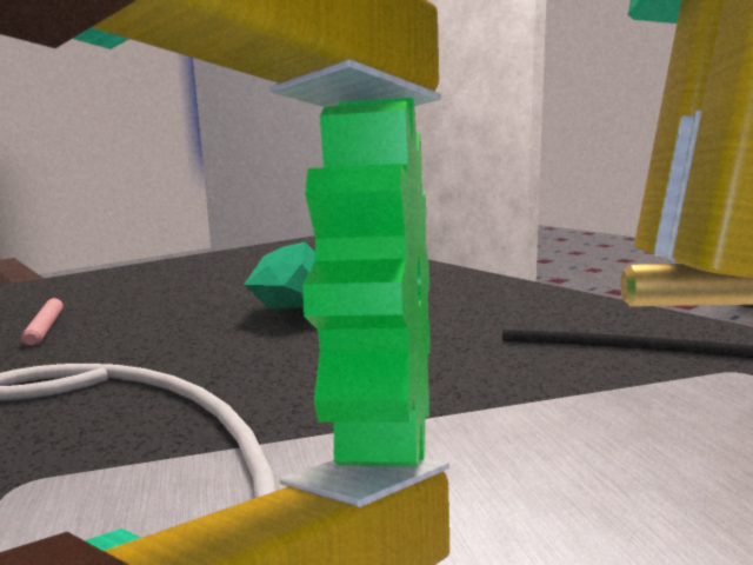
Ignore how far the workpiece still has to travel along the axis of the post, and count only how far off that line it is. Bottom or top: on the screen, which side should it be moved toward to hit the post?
bottom
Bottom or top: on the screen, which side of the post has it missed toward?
top
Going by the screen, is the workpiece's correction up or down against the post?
The correction is down on the screen.
